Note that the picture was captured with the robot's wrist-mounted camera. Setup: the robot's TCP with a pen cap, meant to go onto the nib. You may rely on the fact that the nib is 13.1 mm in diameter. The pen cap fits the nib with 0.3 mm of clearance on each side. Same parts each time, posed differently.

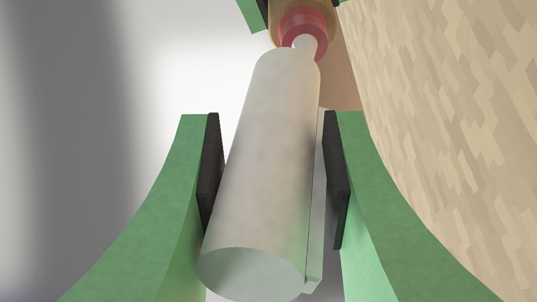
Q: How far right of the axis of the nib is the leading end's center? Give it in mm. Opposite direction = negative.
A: -5.1
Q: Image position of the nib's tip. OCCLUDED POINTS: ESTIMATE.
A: [306, 57]

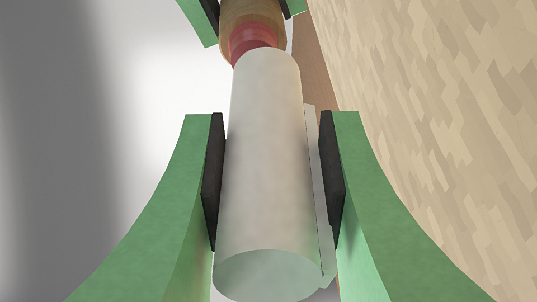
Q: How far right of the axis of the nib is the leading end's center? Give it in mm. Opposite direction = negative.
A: 2.7
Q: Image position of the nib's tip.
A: [254, 73]

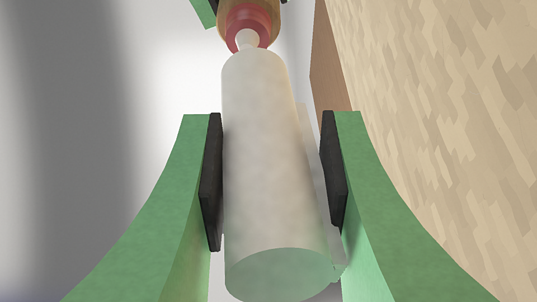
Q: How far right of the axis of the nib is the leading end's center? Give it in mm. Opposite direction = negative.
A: 2.1
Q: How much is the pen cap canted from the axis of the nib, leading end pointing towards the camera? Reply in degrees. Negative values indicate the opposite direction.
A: -1
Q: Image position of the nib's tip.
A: [246, 50]

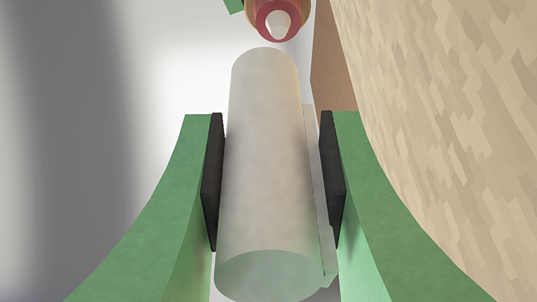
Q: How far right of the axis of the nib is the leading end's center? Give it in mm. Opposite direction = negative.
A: -3.7
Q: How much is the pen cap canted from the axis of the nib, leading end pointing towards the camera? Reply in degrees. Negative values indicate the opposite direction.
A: 1
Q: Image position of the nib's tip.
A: [278, 32]

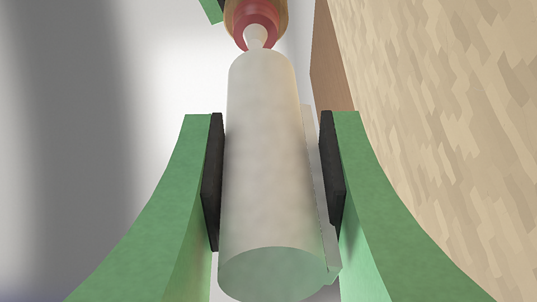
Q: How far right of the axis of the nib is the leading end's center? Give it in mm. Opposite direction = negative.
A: 1.7
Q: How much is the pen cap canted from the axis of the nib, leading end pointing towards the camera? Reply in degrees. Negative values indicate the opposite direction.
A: -1
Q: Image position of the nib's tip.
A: [255, 45]

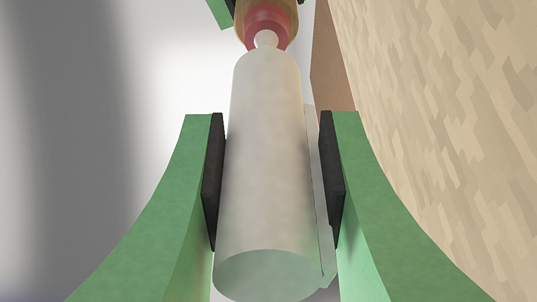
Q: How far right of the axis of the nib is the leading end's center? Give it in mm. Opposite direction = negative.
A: 0.0
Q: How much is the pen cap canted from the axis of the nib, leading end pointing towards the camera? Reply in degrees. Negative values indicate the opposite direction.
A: 0
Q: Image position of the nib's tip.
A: [266, 51]

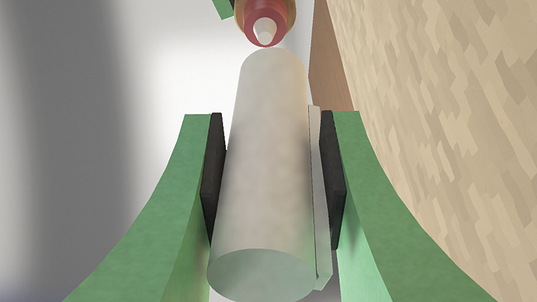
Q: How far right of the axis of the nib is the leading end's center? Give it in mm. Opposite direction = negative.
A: 1.9
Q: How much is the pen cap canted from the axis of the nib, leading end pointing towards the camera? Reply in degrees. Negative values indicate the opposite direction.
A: 0
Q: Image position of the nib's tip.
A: [265, 38]

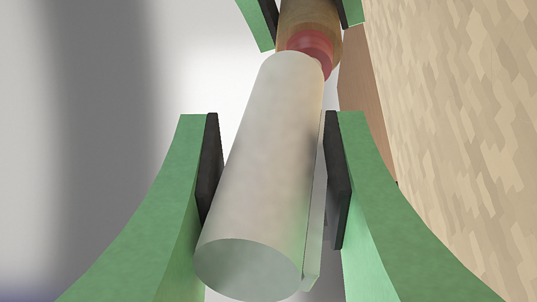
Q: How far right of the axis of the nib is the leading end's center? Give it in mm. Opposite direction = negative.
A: -4.4
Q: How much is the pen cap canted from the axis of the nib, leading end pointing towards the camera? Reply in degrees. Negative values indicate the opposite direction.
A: -1
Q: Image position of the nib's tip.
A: [308, 80]
